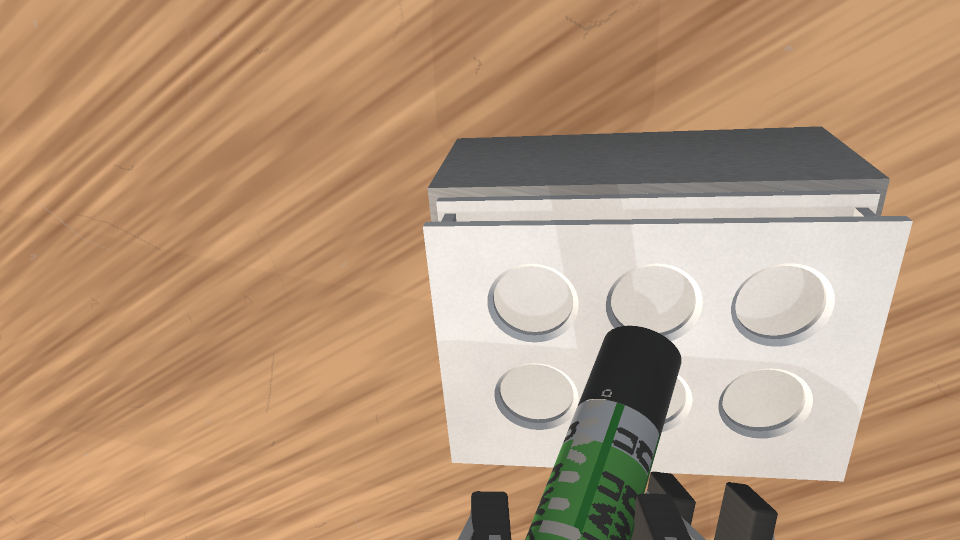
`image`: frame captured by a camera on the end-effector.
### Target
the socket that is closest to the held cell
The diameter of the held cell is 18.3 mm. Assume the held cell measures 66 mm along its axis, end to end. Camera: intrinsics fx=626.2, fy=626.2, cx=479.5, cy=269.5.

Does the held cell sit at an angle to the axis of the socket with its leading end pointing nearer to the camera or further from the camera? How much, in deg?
Nearer, 14 degrees

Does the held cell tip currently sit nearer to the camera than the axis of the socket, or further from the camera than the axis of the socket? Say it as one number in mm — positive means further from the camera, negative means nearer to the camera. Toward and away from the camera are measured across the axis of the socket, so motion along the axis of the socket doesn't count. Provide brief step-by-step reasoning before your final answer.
Leading end at (642,351), socket at (653,305)
Gap along the axis ≈ 12.3 mm
Pushed straight in, it lands at (637,322)
Its miss has a component of 14.9 px further from the camera
Scale that way ≈ 3.42 px/mm
Offset = 14.9 / 3.42 = 4.4 mm
So: 4.4

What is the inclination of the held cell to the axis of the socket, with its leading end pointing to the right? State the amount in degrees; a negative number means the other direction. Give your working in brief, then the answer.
Leading end at (642,351)
30 mm back along its center line: (604,461)
If it were straight, that would be at (656,440)
The difference has a component of 56.6 px to the left
At about 5.11 px/mm, that's 56.6 / 5.11 = 11.1 mm
Its tail end leans asin(11.1 / 30) = 22° that way, so its leading end points to the right
So: 22

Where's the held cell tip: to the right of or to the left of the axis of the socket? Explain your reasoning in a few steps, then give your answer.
Leading end at (642,351), socket at (653,305)
Gap along the axis ≈ 12.3 mm
Pushed straight in, it lands at (637,322)
Its miss has a component of 18.8 px to the left
Scale that way ≈ 4.13 px/mm
Offset = 18.8 / 4.13 = 4.6 mm
So: Left

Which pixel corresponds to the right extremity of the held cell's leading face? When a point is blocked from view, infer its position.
(681,356)

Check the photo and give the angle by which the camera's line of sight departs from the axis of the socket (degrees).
31 degrees

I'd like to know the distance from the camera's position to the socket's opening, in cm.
16.1 cm

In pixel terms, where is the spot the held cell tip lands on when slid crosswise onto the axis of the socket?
(659,332)
